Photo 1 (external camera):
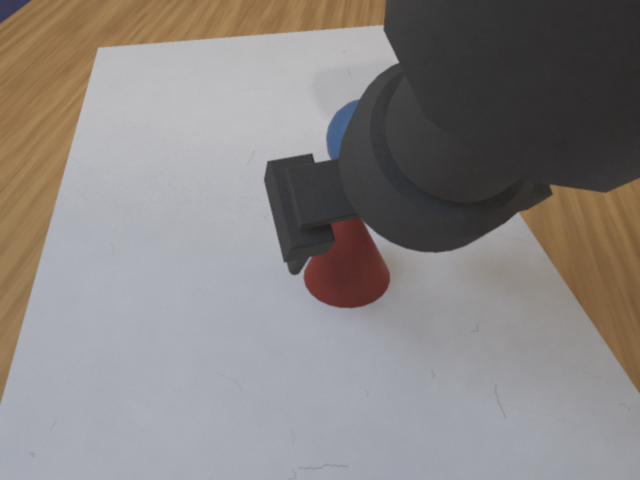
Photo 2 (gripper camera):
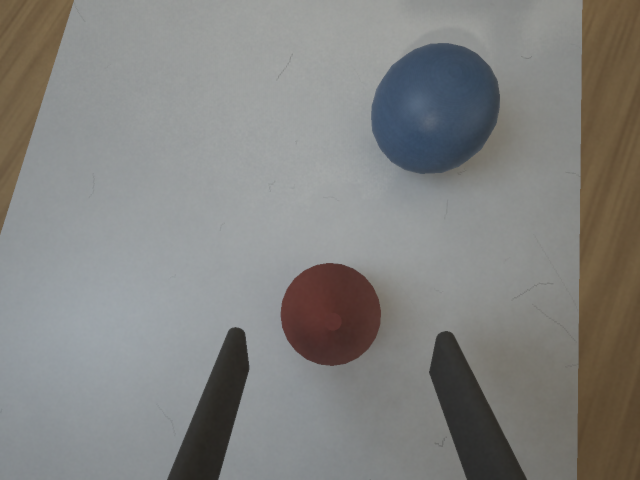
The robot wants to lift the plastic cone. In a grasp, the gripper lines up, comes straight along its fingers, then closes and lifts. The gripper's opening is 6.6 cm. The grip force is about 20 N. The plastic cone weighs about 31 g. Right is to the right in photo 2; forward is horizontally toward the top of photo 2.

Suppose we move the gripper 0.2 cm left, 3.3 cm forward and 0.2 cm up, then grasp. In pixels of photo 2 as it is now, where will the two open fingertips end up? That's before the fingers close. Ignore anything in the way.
[244, 257] and [422, 260]

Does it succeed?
No

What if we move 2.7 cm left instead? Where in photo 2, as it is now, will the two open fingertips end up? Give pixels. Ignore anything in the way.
[174, 349] and [356, 353]
